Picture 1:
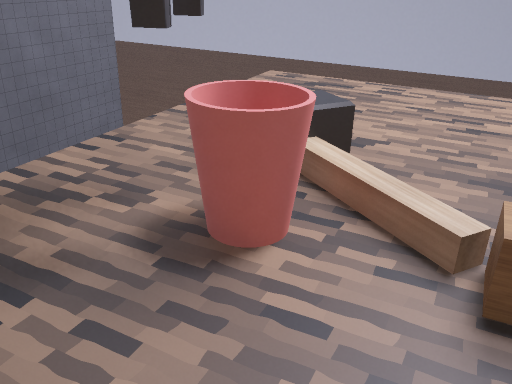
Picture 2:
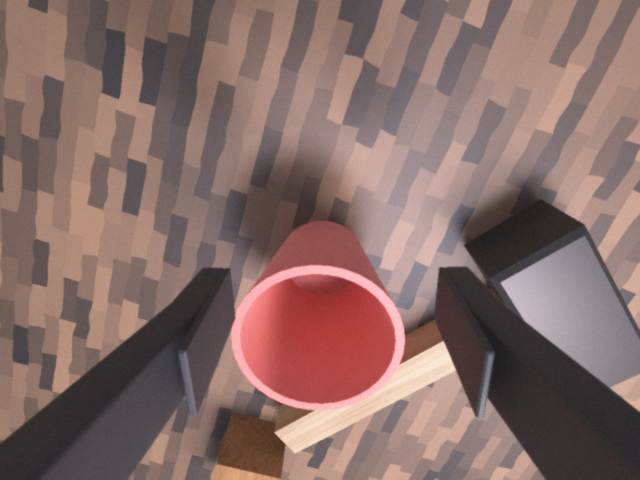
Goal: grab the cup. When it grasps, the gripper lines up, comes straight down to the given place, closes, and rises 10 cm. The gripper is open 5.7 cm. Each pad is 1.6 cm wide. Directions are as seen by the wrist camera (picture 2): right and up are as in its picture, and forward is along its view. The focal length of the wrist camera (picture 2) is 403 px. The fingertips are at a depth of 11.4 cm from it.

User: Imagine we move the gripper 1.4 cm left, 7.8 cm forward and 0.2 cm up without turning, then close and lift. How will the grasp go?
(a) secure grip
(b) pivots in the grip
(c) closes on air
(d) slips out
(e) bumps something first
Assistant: e

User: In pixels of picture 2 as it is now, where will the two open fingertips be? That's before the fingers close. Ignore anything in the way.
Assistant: (239, 267) and (359, 266)

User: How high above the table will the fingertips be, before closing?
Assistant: 4.2 cm

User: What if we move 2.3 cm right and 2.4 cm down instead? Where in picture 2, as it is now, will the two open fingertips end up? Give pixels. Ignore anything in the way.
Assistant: (316, 379) and (519, 380)

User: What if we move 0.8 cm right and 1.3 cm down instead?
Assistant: (260, 338) and (462, 339)

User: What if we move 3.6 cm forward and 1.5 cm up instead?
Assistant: (254, 241) and (407, 240)

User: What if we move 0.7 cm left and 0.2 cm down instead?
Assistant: (208, 299) and (410, 299)

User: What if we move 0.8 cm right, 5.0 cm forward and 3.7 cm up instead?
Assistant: (279, 186) and (419, 185)

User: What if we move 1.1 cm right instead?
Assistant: (271, 293) and (474, 292)

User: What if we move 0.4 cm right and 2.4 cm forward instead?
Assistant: (260, 284) and (428, 283)
